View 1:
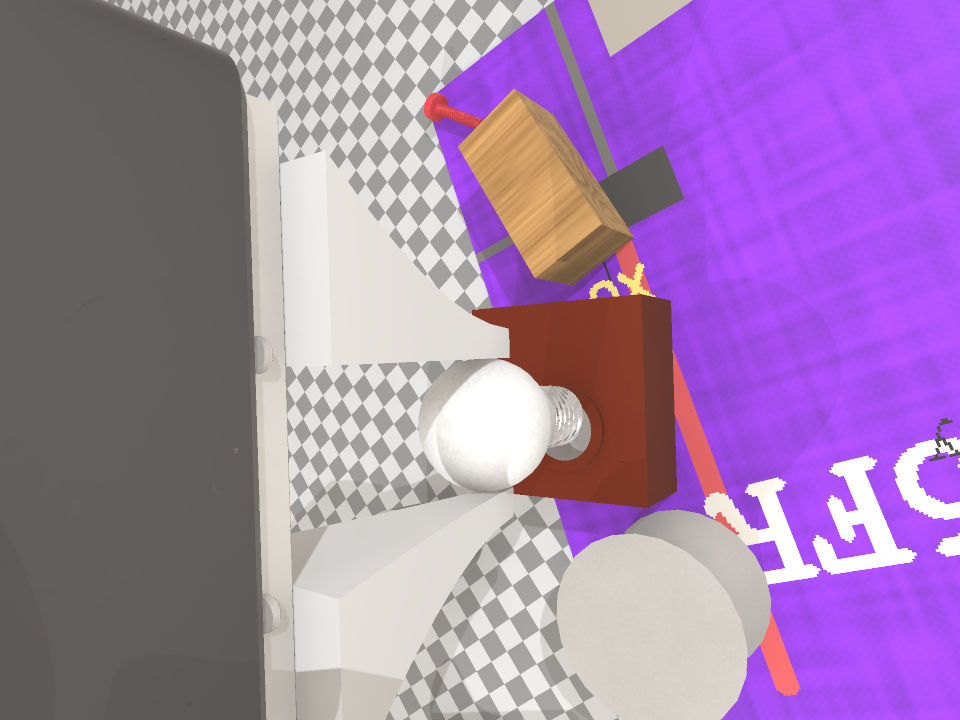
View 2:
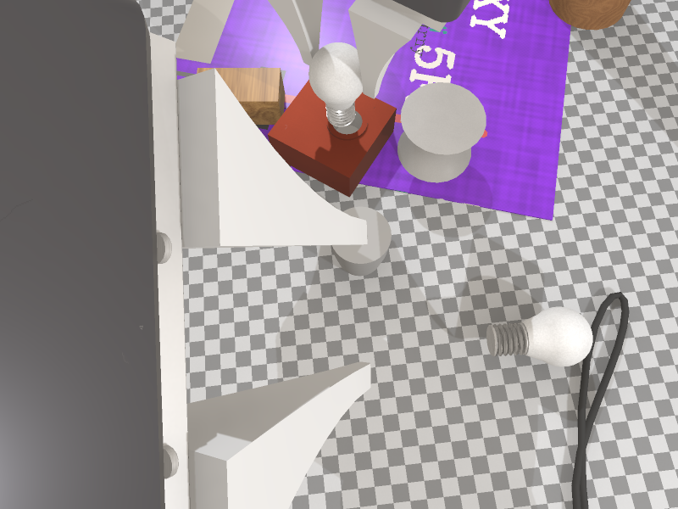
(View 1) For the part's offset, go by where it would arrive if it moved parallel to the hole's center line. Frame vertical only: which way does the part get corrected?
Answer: Toward the bottom
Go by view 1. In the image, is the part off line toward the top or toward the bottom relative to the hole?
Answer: Toward the top
